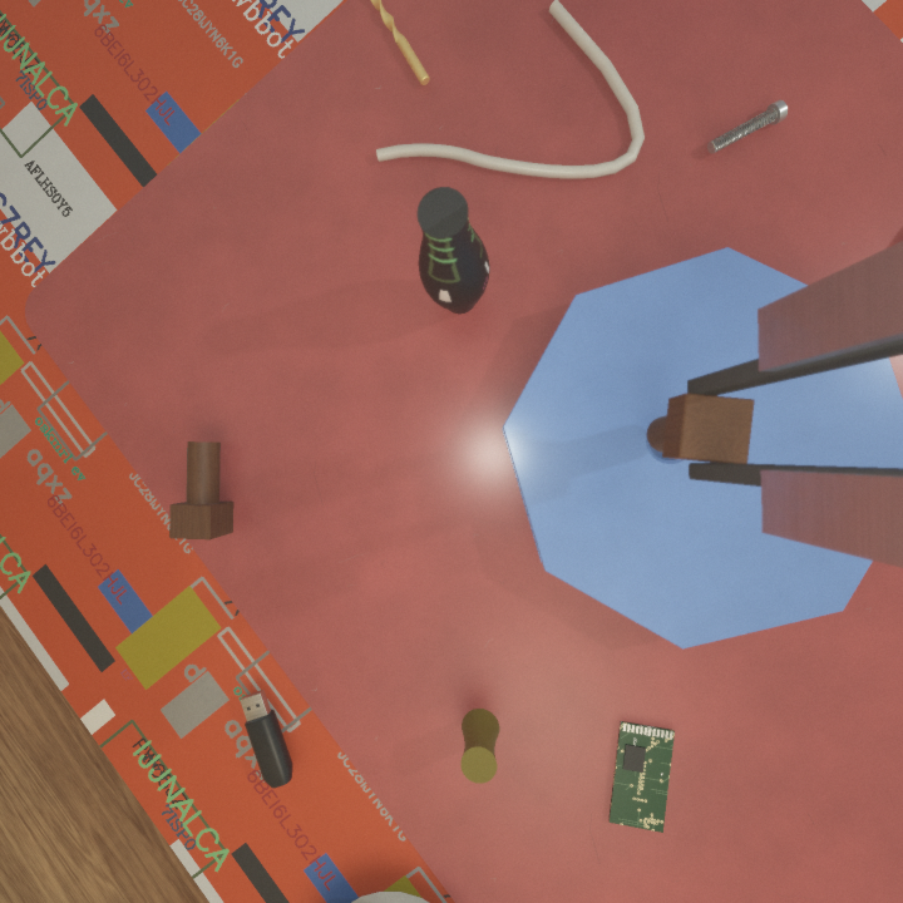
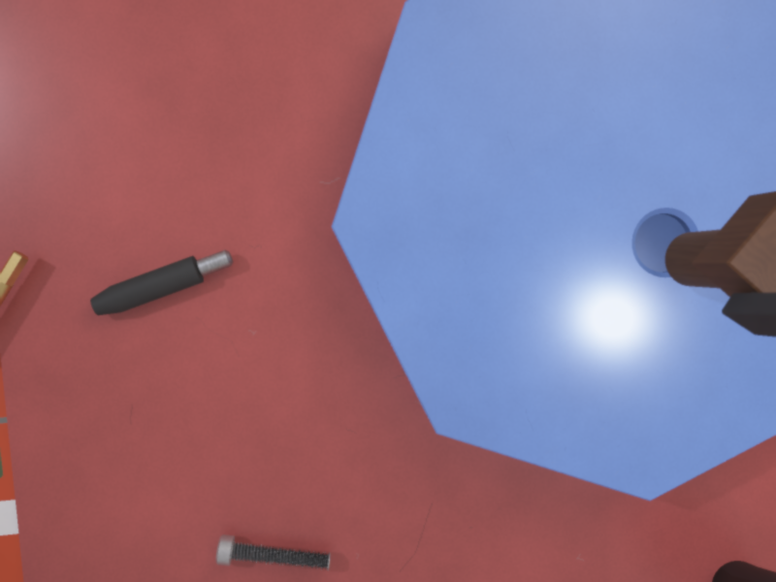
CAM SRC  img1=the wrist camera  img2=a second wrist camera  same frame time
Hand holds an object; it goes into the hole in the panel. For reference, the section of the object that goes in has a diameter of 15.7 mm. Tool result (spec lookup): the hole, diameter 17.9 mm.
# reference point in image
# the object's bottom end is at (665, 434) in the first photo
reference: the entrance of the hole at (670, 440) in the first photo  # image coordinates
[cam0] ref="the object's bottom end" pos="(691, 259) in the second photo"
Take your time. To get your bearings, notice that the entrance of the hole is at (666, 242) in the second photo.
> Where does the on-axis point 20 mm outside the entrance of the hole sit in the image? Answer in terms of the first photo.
(688, 439)
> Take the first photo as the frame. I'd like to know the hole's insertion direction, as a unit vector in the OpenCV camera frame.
[0.11, 0.01, 0.99]
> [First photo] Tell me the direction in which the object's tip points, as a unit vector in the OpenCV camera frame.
[0.11, 0.01, 0.99]
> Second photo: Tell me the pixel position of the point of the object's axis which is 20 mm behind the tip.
(727, 258)
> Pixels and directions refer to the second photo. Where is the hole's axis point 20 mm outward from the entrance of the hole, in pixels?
(697, 240)
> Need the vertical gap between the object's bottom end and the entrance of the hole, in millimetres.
10 mm
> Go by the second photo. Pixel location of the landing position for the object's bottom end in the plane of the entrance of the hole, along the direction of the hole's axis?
(676, 259)
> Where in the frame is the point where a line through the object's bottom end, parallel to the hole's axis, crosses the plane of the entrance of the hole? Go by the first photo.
(657, 435)
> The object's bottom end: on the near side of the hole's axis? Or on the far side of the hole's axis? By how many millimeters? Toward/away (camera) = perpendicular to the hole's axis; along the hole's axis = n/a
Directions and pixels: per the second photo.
far side, 3 mm
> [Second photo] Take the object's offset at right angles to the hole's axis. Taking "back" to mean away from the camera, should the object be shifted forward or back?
forward
